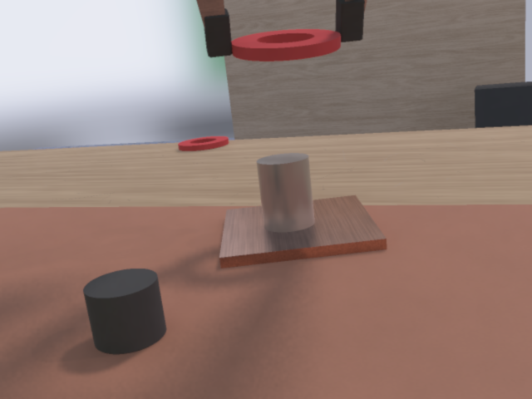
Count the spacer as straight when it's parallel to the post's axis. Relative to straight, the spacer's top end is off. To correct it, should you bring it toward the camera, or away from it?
away
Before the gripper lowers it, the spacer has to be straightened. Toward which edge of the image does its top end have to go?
Left
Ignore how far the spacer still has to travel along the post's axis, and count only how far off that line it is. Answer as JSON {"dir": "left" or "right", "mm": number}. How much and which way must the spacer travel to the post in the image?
{"dir": "left", "mm": 6}
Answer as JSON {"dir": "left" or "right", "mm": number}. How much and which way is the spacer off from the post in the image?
{"dir": "right", "mm": 6}
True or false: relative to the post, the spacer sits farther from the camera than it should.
True
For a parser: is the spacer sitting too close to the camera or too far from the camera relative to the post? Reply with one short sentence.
It is too far from the camera.
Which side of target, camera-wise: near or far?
Far.
